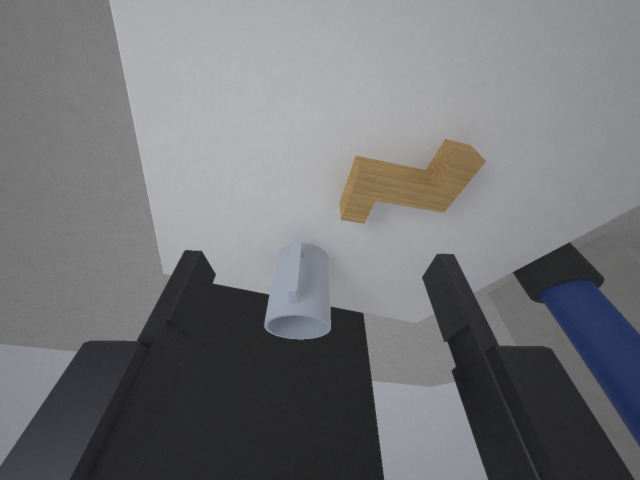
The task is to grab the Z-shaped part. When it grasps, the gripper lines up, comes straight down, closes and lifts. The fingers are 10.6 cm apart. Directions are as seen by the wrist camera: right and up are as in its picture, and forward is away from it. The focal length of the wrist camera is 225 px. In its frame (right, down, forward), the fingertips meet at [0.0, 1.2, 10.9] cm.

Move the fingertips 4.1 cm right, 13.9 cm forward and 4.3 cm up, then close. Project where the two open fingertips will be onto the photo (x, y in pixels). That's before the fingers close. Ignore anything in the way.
[309, 211] and [405, 212]

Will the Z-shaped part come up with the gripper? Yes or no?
Yes
